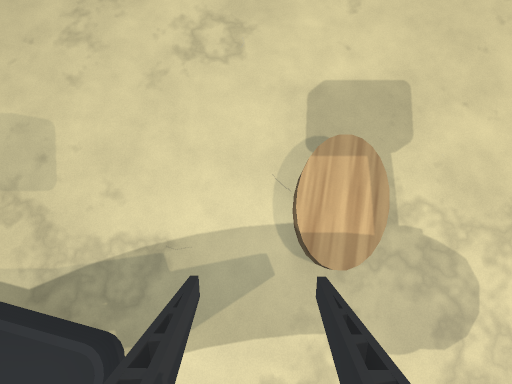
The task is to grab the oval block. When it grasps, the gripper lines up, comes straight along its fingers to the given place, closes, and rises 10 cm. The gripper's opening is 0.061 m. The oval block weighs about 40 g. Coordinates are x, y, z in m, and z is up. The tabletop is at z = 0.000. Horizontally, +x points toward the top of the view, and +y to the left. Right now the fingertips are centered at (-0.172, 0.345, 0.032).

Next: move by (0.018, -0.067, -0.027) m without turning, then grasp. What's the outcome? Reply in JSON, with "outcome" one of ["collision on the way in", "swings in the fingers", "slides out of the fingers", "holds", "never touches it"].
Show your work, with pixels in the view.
Open fingertips: (315, 251) and (411, 251)
Their height above the table: 0.006 m
Way in: a finger hits the oval block at (319, 262).
Answer: {"outcome": "collision on the way in"}

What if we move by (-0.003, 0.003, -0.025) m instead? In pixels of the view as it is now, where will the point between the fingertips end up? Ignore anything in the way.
(252, 286)

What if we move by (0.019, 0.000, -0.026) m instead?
(257, 250)
